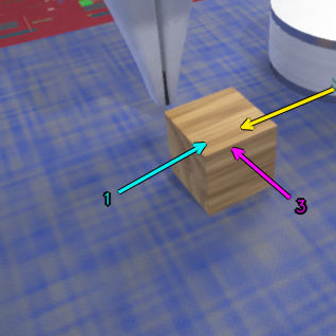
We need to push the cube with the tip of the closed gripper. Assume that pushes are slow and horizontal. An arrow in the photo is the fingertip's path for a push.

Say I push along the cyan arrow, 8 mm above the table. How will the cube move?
It slides, and turns clockwise by about 45° (seen from above).
